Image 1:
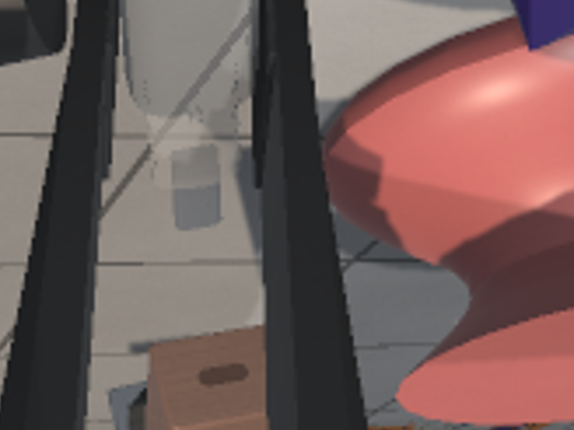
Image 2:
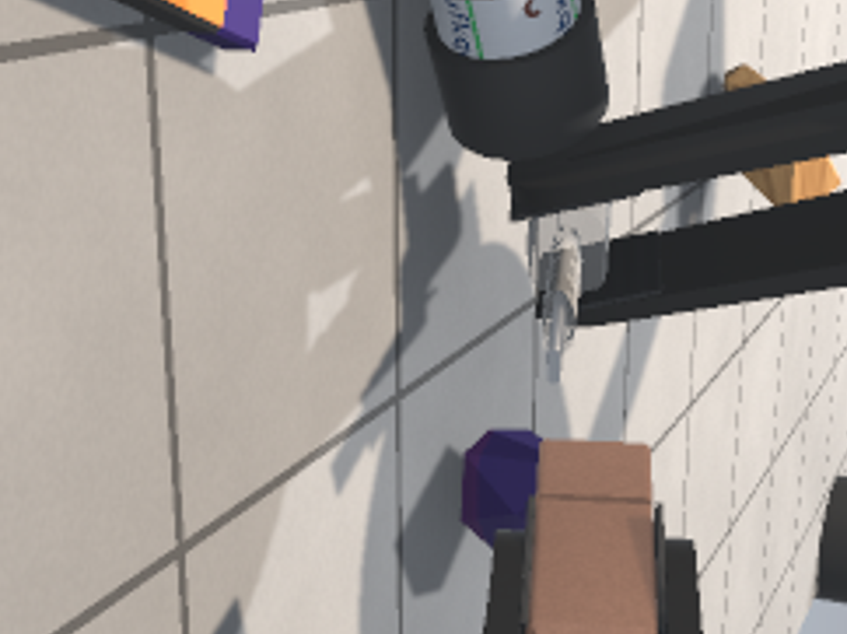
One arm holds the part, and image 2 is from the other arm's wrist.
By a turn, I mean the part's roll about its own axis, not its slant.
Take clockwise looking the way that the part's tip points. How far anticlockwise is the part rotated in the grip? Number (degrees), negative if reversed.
13
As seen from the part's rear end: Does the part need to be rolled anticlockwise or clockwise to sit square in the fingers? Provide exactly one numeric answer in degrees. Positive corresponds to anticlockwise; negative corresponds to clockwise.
-13
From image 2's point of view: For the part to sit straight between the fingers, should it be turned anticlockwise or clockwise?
anticlockwise
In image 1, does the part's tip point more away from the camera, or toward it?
away
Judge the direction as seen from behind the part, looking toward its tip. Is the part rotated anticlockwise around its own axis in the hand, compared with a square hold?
yes
